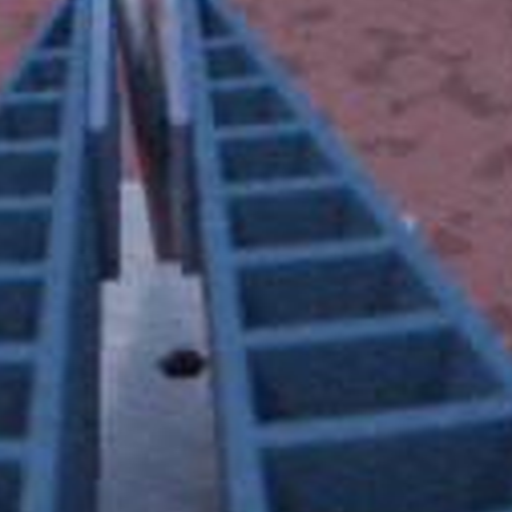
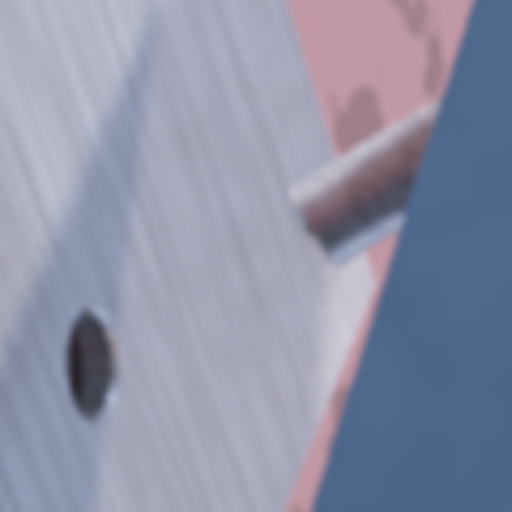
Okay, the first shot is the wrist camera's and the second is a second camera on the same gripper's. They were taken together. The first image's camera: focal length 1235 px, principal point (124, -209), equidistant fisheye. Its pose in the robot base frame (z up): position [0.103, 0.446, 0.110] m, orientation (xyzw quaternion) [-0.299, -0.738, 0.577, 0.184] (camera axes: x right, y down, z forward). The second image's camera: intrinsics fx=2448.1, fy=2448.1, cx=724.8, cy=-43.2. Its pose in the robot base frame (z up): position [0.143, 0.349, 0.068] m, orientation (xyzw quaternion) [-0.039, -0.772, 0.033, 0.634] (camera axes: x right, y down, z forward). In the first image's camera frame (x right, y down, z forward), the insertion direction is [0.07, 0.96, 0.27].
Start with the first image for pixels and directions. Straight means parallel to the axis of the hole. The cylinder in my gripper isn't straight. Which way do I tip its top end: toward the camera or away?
Toward the camera.
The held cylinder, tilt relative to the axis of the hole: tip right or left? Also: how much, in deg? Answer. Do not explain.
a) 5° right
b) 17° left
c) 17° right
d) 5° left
a
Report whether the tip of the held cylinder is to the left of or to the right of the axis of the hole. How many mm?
0 mm
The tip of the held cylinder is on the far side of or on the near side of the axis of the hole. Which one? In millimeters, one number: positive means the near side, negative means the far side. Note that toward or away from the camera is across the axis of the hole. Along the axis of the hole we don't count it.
-7
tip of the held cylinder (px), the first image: (174, 260)
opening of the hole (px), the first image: (183, 363)
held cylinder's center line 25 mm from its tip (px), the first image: (139, 46)
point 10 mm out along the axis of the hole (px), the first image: (178, 297)
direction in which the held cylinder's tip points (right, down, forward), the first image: [0.16, 0.96, -0.25]
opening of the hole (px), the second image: (93, 364)
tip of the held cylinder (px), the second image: (311, 230)
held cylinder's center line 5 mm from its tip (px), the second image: (398, 176)
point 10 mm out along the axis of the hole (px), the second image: (288, 350)
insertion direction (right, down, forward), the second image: [-0.98, 0.10, 0.19]
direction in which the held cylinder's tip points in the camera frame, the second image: [-0.85, 0.53, -0.08]
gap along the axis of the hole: 10 mm
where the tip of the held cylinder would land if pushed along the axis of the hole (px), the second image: (120, 246)
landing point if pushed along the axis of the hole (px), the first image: (179, 326)
